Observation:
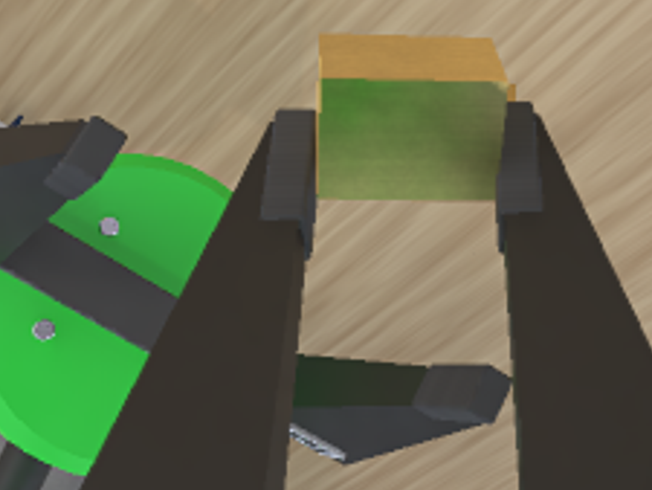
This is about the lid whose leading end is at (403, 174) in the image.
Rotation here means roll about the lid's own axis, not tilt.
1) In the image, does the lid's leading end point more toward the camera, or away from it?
Away
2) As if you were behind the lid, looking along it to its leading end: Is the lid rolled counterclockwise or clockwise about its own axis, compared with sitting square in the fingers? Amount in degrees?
6° counterclockwise
